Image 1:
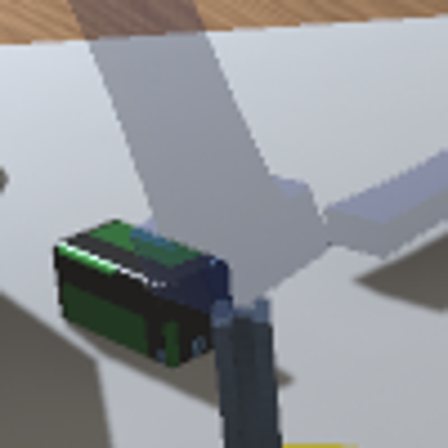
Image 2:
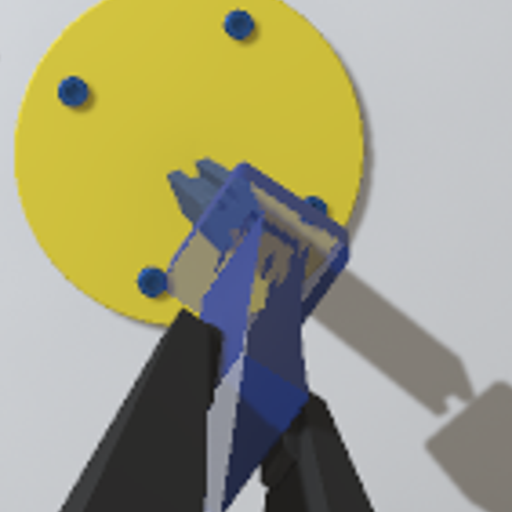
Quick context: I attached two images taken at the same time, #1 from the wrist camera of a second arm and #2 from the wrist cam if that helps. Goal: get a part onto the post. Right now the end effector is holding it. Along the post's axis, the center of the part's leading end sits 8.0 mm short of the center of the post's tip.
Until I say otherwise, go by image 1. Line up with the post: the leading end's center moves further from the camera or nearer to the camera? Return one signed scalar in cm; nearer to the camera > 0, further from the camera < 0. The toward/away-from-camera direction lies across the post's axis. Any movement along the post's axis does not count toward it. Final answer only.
-0.41

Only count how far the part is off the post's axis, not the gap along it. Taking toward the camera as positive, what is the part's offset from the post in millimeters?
4.1 mm

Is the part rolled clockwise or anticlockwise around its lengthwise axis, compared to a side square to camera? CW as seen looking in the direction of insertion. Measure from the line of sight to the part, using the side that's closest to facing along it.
anticlockwise

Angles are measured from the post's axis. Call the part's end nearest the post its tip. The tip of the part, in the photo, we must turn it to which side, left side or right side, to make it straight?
left

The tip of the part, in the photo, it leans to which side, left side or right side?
right

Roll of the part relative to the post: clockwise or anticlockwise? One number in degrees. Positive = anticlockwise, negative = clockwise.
35

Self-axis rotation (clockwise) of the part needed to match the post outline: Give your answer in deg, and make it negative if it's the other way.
35
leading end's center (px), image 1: (242, 270)
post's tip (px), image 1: (241, 311)
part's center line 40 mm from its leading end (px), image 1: (135, 9)
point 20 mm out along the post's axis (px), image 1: (229, 179)
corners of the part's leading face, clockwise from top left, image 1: (150, 294), (256, 224), (336, 247), (225, 321)
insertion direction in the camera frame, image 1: [0.09, 0.92, 0.39]
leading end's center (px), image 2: (259, 249)
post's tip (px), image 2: (235, 217)
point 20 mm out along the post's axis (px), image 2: (261, 238)
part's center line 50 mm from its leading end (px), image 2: (238, 389)
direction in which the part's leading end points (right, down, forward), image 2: [0.01, -0.16, 0.99]
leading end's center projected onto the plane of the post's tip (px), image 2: (249, 240)
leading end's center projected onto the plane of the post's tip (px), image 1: (246, 323)
